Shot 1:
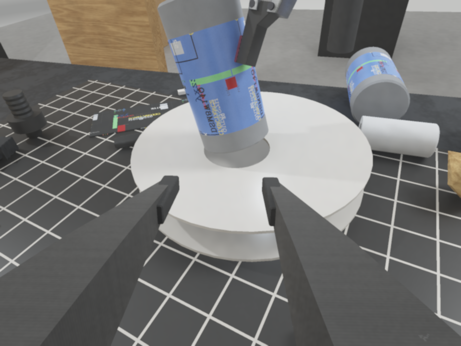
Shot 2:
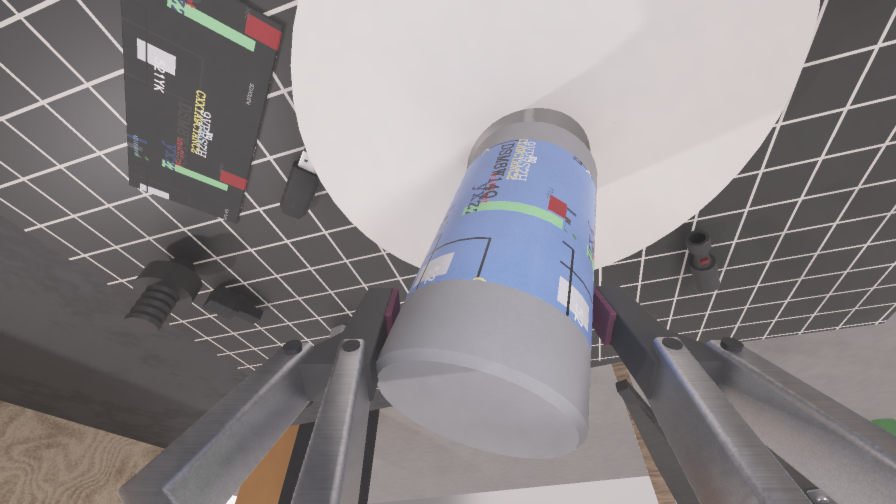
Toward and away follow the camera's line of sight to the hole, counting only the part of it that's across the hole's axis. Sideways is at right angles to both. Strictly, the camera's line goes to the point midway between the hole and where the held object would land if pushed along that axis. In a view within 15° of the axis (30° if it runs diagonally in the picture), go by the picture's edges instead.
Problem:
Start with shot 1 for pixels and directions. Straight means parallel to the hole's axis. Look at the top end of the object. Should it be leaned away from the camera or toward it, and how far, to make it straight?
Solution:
Toward the camera, 12 degrees
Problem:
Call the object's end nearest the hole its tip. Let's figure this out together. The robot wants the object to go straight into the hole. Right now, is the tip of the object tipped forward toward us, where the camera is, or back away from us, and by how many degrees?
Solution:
Forward toward us, 12 degrees.
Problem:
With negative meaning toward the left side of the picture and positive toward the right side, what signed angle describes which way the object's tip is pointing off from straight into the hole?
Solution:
+13°
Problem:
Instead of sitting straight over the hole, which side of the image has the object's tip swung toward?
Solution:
Right
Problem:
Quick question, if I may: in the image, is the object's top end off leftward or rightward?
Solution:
It is off 13° leftward.
